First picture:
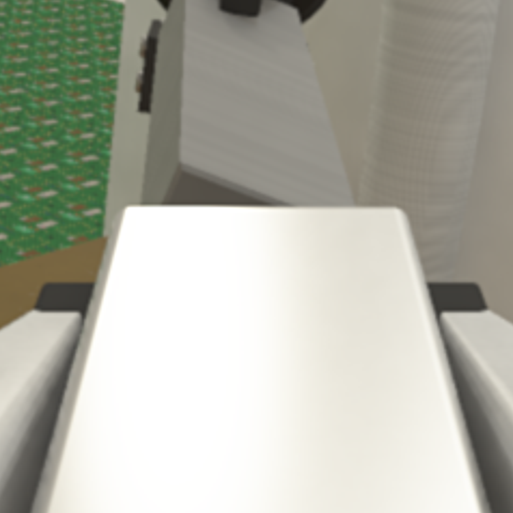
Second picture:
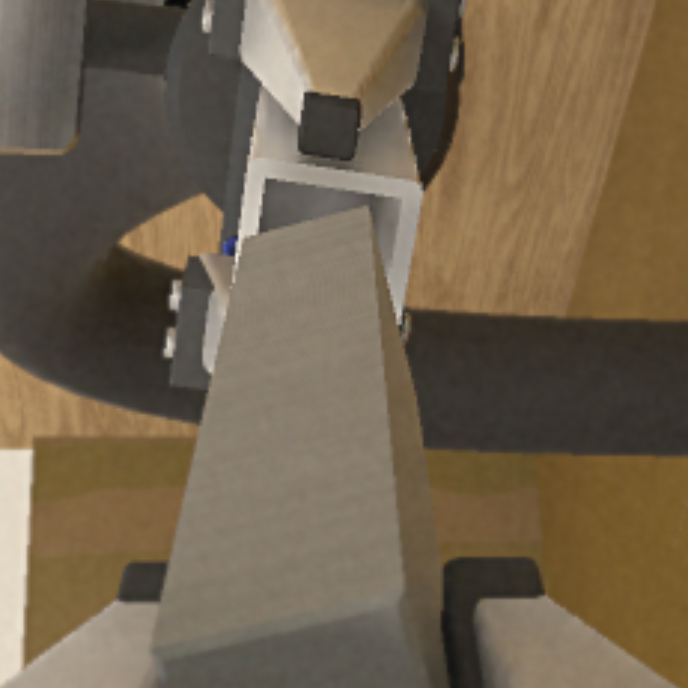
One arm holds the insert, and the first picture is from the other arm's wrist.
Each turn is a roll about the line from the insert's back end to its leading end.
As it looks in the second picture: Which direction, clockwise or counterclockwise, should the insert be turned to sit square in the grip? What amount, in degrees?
Clockwise, 14°
